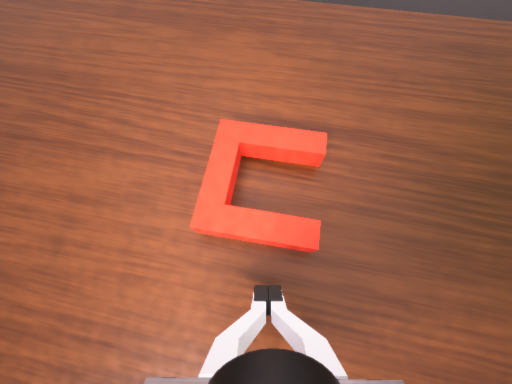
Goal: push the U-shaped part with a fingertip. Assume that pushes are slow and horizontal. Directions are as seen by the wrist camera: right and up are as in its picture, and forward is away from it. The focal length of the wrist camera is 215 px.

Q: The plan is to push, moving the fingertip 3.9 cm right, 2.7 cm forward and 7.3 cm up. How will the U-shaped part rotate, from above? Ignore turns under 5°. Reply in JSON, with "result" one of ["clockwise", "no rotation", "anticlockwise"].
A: {"result": "anticlockwise"}
